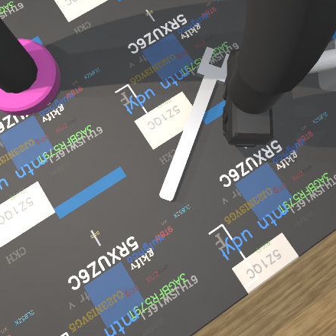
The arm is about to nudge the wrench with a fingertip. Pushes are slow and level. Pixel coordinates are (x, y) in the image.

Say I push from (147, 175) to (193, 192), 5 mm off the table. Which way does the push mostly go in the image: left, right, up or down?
right

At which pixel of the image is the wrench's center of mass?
(196, 115)

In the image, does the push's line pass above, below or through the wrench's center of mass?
Below it

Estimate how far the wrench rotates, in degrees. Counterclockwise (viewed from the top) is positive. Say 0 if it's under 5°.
21
